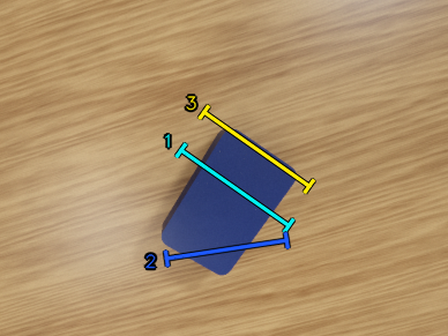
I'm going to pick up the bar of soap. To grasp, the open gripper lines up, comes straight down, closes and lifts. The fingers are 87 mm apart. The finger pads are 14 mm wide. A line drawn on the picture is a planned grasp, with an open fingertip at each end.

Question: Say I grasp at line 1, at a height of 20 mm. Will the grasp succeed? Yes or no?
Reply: Yes
